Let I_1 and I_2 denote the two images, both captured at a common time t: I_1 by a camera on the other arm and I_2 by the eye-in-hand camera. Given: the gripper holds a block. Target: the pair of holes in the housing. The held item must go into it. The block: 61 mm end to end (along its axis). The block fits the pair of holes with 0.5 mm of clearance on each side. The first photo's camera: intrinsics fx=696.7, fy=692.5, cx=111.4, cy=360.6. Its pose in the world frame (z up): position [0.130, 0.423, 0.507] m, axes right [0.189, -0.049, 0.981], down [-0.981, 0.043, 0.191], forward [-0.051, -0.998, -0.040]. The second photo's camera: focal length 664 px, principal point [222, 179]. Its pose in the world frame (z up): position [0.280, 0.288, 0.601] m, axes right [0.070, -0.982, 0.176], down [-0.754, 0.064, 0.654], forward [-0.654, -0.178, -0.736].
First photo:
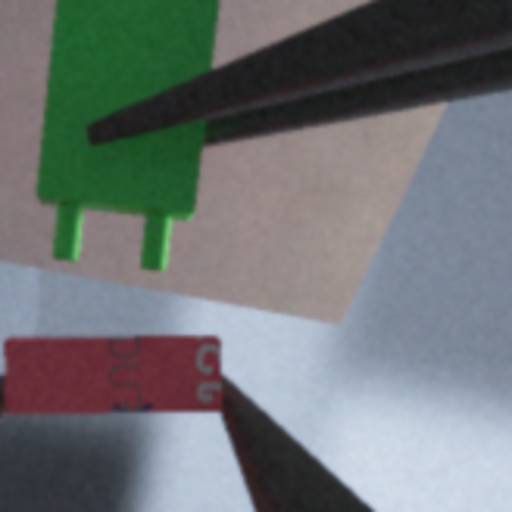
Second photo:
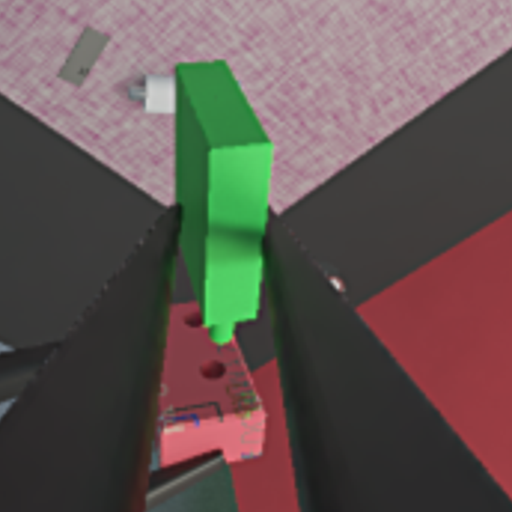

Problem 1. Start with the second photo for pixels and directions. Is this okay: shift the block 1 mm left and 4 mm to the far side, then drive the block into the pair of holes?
Not yet. Swing the block's rear end 7.4° to the far side, pivoting on its tip. Then make that move, and guide it straight in.

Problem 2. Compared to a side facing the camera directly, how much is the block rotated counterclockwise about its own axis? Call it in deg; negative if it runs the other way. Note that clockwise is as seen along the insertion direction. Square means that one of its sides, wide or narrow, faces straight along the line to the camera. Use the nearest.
+15.2

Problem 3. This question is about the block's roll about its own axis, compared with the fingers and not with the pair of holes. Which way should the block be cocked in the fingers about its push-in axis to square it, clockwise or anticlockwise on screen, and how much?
clockwise, 13.7°

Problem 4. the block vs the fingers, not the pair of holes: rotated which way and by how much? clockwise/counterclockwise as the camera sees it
counterclockwise, 13.7°
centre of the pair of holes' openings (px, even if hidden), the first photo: [92, 337]
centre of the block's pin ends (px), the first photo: [108, 265]
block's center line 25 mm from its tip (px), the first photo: [120, 155]
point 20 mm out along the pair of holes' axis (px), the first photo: [91, 249]
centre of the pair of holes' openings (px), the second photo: [203, 343]
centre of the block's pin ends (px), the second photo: [210, 305]
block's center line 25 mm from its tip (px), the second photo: [213, 231]
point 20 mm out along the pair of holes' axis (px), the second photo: [206, 285]
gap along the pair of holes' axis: 16 mm
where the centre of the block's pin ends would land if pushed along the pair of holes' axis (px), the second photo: [208, 352]
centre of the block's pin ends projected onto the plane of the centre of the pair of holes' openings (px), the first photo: [109, 336]

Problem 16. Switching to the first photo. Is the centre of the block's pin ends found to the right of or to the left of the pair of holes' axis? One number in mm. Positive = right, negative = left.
+4

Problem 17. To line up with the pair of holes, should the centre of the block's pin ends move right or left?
left
